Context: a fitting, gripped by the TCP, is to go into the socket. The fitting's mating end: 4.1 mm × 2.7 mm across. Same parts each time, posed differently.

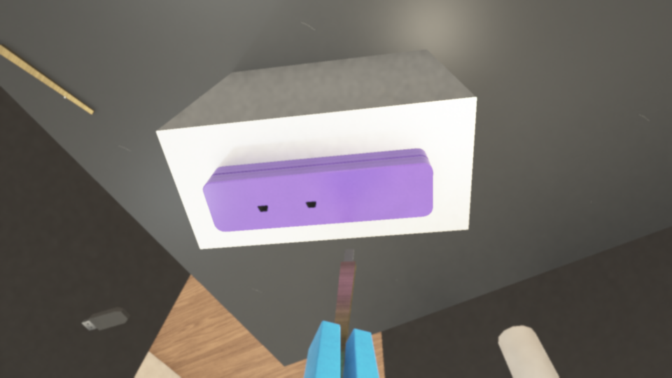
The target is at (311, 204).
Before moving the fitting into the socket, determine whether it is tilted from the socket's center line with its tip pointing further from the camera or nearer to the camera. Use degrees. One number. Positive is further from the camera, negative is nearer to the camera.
-2
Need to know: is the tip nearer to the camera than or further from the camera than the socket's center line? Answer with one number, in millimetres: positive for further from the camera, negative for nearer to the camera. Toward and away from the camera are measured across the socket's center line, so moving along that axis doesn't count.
+22.2
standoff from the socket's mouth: 0.7 mm

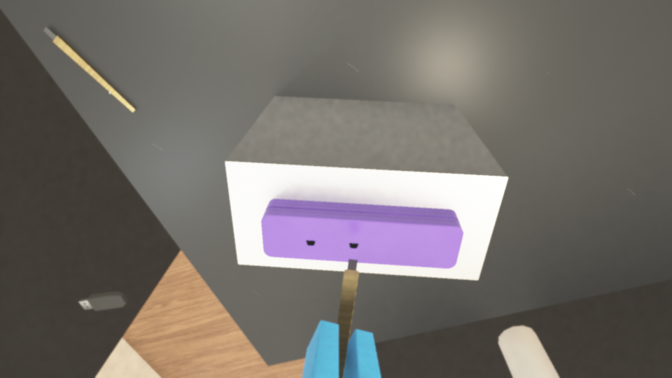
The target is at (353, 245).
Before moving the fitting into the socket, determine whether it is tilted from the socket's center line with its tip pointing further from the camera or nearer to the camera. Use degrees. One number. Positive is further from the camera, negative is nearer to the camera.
+5
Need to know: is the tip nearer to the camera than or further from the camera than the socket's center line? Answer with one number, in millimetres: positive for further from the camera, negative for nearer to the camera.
-0.1
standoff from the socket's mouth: 11.6 mm

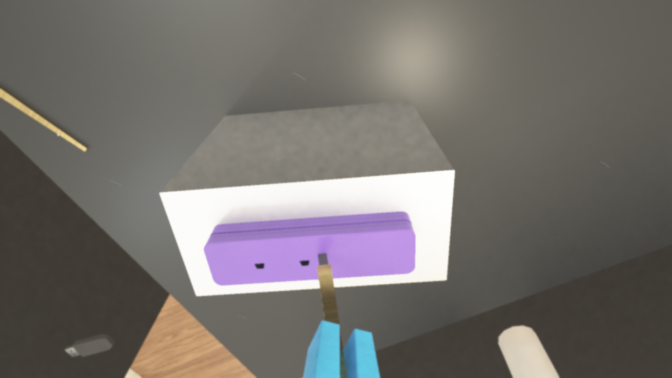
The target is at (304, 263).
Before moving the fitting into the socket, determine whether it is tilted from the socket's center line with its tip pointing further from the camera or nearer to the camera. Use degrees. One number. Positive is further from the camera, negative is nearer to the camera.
+2
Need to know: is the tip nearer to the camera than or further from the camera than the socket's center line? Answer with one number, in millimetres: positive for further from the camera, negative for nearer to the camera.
-5.4
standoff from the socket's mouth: 0.4 mm

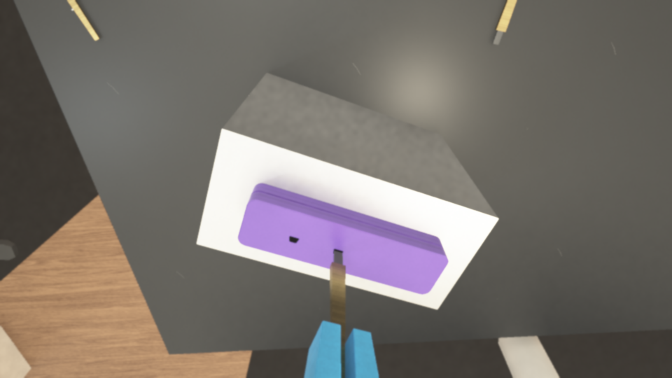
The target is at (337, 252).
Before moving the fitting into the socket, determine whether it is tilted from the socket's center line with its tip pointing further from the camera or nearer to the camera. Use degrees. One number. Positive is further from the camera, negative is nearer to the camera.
0
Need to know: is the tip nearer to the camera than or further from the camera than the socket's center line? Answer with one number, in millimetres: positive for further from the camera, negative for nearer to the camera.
0.0
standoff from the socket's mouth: 1.1 mm

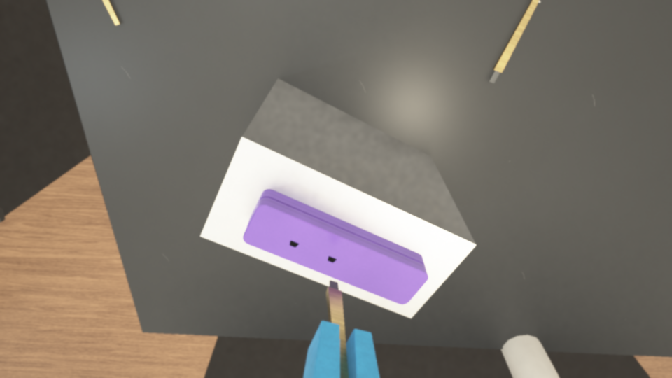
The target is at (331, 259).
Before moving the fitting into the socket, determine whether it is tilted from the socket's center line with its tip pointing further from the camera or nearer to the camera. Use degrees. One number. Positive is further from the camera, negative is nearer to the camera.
+19
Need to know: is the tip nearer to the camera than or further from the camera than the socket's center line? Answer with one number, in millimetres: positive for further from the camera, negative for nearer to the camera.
+0.4
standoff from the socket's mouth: 16.2 mm

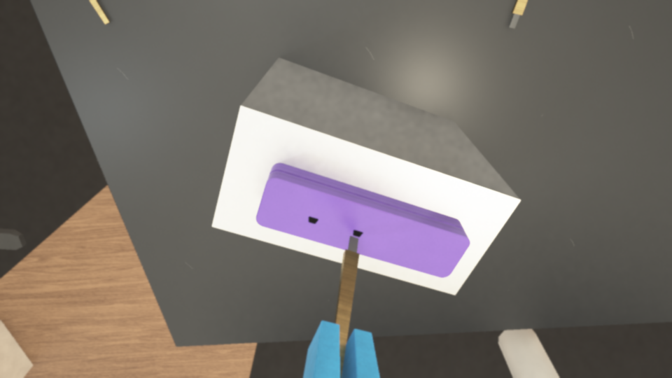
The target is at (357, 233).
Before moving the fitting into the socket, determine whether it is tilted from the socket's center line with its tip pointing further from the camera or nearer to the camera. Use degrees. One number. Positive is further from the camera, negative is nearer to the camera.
-10
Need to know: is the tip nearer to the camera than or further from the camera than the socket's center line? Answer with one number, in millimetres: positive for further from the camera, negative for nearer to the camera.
+0.2
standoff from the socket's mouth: 3.3 mm

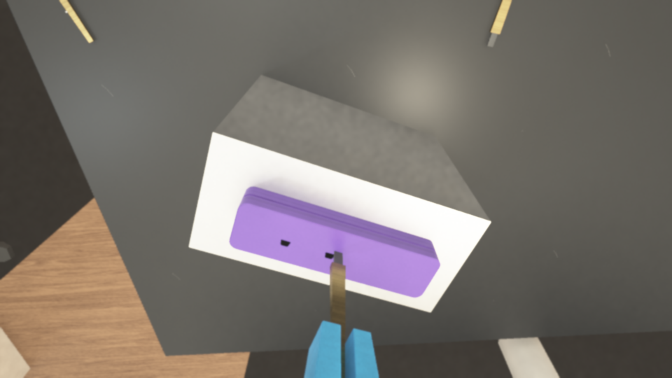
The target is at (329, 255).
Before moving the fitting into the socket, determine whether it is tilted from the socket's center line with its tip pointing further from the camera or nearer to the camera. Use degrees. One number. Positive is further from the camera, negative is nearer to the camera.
0
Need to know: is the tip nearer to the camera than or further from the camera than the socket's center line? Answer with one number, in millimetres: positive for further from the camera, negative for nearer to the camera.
-1.3
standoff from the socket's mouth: 0.1 mm

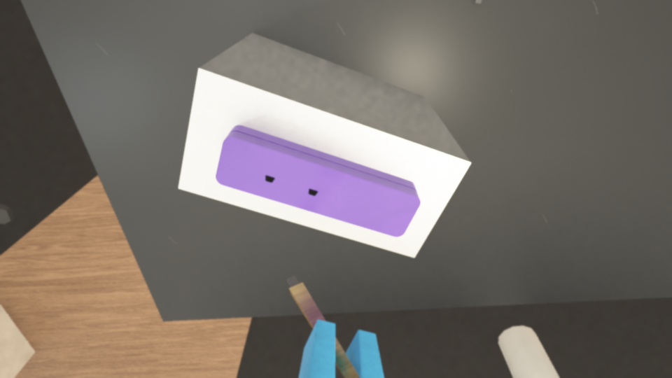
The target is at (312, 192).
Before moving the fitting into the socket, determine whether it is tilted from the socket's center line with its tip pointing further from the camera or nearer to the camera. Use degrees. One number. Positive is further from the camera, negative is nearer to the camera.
+19
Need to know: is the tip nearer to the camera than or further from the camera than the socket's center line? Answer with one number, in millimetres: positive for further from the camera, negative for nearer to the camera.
+31.5
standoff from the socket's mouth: 24.7 mm
